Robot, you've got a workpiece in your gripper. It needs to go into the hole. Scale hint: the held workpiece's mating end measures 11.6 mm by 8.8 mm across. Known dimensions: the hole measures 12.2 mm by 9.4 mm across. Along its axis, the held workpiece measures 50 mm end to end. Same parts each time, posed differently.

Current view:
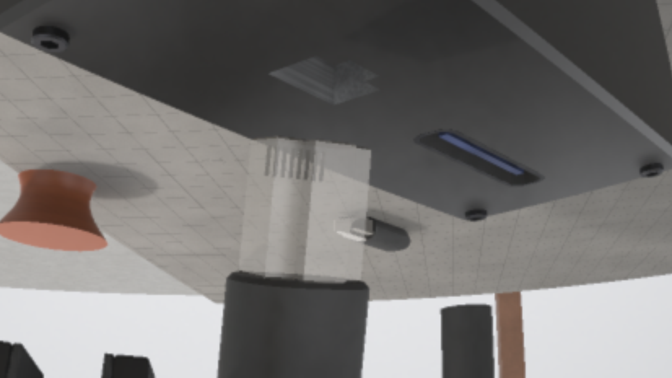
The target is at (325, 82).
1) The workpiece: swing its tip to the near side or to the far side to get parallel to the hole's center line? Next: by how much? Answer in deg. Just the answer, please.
far side, 15.2°
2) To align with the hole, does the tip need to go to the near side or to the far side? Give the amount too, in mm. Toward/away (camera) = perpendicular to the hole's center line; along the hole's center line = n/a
far side, 3 mm
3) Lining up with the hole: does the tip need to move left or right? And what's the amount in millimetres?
right, 2 mm

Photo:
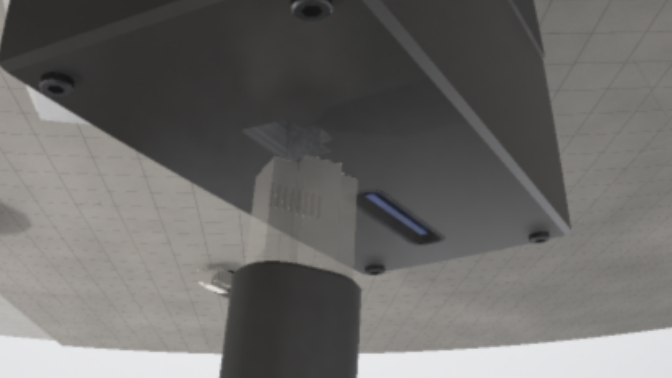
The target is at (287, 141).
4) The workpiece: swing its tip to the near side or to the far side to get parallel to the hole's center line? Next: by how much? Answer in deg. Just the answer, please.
near side, 6.9°
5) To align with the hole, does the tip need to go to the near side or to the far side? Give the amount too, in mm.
far side, 1 mm
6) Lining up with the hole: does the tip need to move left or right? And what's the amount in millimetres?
left, 3 mm

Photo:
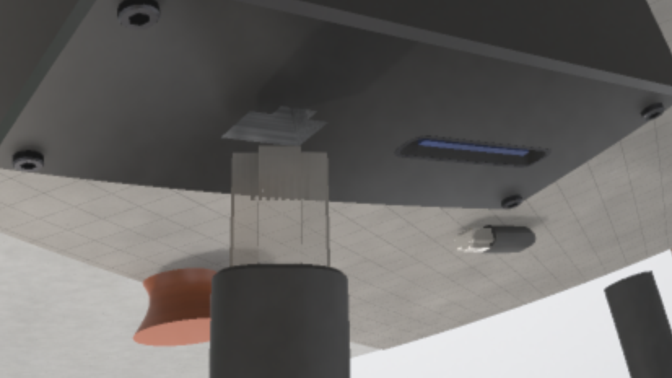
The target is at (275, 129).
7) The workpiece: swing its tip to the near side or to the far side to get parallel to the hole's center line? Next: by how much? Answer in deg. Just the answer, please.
far side, 0.3°
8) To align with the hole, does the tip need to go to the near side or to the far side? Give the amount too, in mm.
far side, 2 mm
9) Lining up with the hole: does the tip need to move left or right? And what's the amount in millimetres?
0 mm

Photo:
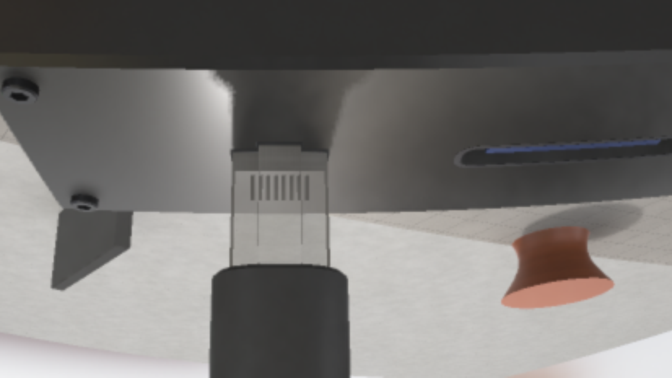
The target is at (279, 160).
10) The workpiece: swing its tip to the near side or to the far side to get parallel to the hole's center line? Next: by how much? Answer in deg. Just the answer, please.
0.0°
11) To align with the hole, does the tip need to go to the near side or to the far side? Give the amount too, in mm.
0 mm
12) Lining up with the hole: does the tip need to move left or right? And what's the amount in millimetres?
0 mm

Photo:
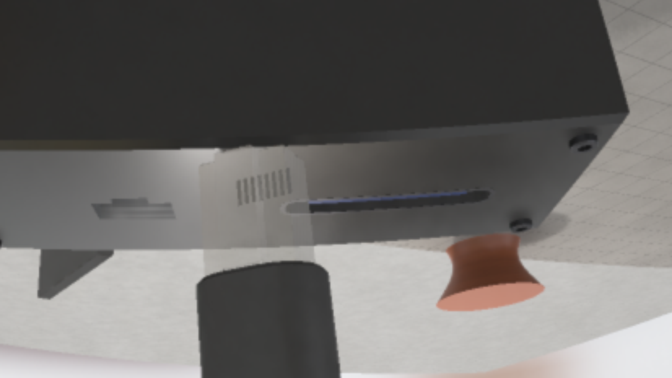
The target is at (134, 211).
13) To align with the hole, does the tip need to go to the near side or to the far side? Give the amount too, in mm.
far side, 25 mm
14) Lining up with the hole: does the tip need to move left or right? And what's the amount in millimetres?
left, 16 mm
